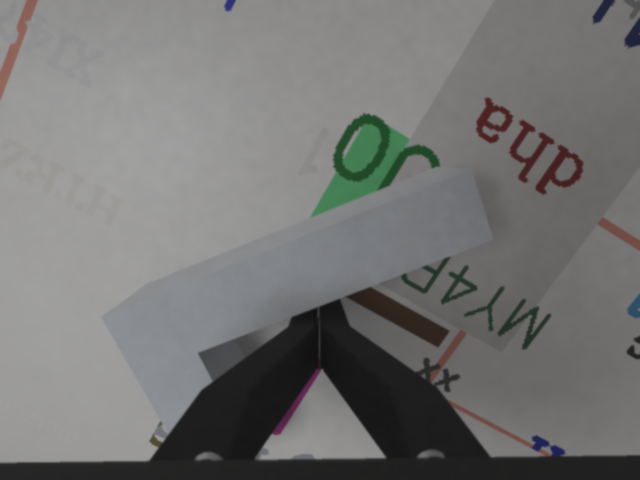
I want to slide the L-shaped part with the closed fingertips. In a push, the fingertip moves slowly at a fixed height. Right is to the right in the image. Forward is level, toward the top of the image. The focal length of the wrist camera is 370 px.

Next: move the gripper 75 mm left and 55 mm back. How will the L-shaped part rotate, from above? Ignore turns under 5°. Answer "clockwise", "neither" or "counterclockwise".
clockwise
